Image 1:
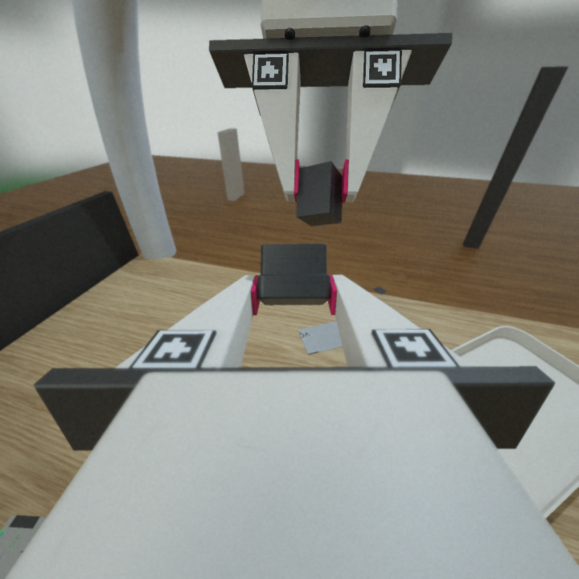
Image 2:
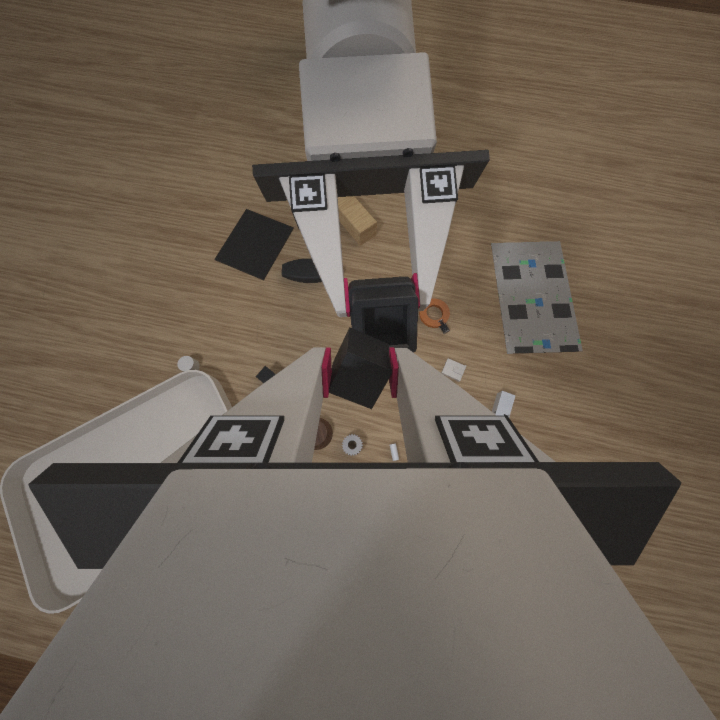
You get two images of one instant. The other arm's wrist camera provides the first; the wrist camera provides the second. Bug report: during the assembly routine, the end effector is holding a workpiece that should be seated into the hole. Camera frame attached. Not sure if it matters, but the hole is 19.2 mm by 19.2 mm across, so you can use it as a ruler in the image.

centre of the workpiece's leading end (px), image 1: (319, 220)
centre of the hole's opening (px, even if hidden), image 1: (293, 253)
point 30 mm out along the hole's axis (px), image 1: (293, 194)
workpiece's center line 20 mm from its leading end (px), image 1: (320, 180)
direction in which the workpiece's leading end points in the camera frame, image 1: [-0.04, 1.00, -0.03]
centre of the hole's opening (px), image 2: (386, 328)
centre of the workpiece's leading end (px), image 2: (360, 353)
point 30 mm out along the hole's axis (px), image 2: (395, 362)
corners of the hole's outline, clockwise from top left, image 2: (364, 310), (407, 306), (407, 345), (366, 348)
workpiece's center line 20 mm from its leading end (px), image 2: (360, 376)
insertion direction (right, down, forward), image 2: [-0.06, -0.53, 0.85]
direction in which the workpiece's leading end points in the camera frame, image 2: [-0.01, -0.44, 0.90]
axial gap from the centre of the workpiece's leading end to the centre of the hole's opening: 17 mm
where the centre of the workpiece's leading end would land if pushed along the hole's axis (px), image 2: (358, 334)
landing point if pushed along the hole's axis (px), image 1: (319, 254)
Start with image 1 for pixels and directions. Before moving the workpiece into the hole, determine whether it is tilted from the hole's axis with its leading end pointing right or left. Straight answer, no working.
left
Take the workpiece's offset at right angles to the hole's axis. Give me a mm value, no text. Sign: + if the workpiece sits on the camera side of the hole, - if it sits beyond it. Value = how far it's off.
-3
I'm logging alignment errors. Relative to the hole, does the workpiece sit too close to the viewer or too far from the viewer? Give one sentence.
It sits too far from the viewer.
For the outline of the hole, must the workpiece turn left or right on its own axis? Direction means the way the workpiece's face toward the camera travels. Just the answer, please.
right
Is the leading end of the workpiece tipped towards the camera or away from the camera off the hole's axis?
away
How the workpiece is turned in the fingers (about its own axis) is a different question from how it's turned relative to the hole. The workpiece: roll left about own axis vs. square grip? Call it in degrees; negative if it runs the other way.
25
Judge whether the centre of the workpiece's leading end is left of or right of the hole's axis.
right
